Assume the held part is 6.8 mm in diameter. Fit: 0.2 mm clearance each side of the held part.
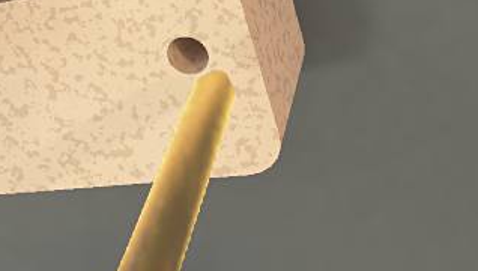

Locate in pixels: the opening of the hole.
(187, 55)
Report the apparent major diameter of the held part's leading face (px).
23 px
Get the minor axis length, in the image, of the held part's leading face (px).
19 px
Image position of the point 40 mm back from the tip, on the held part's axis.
(155, 252)
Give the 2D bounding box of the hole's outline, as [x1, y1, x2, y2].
[166, 36, 208, 74]
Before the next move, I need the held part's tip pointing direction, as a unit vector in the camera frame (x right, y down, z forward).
[0.28, -0.41, 0.87]
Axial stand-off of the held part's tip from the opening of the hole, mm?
7 mm
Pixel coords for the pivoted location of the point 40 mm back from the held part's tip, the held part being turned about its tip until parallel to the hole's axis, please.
(149, 248)
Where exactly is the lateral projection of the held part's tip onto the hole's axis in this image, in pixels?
(177, 75)
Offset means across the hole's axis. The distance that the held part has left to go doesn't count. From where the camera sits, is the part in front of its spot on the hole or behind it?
in front
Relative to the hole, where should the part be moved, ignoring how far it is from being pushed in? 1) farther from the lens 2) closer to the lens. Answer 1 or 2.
1
